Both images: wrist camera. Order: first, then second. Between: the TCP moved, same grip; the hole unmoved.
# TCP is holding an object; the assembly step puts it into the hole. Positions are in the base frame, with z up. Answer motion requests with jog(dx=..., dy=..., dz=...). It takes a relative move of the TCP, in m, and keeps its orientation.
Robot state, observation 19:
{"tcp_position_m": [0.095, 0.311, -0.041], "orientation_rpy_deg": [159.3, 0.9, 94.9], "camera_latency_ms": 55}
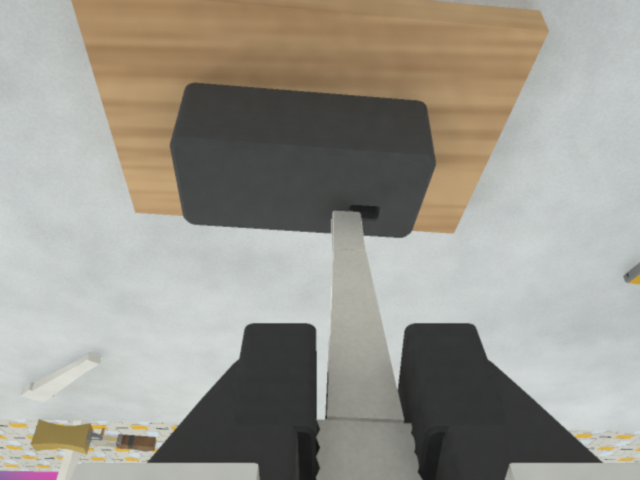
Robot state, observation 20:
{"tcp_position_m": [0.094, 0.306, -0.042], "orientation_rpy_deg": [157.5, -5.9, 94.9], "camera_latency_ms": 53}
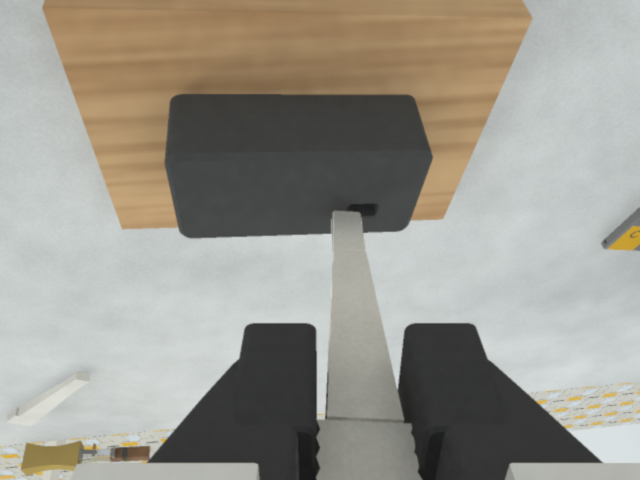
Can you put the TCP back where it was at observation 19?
jog(dx=0.001, dy=0.005, dz=0.001)
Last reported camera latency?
53 ms
